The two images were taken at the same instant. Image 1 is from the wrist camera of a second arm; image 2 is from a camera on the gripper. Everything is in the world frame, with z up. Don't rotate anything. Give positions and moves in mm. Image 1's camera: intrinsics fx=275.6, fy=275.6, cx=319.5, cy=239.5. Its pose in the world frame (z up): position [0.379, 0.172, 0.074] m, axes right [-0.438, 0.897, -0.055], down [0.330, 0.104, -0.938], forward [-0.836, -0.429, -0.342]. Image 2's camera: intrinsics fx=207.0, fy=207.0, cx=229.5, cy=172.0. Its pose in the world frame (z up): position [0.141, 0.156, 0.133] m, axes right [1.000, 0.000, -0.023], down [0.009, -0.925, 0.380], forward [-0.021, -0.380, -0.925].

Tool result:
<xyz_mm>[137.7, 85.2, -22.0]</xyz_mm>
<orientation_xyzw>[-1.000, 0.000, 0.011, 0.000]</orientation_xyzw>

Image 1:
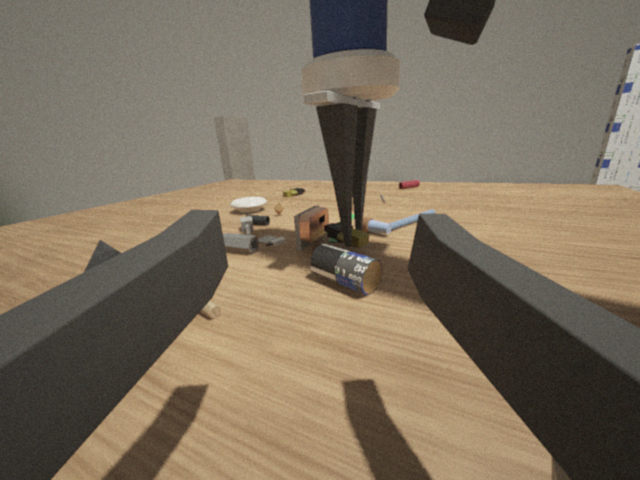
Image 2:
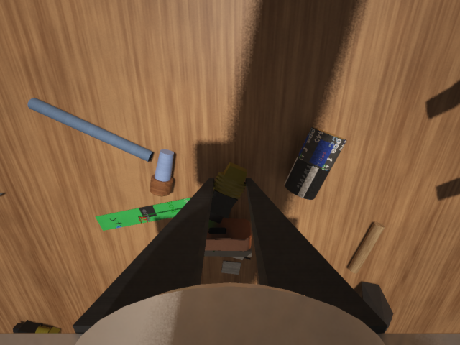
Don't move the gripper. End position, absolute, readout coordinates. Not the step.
[137.7, 85.2, -22.0]
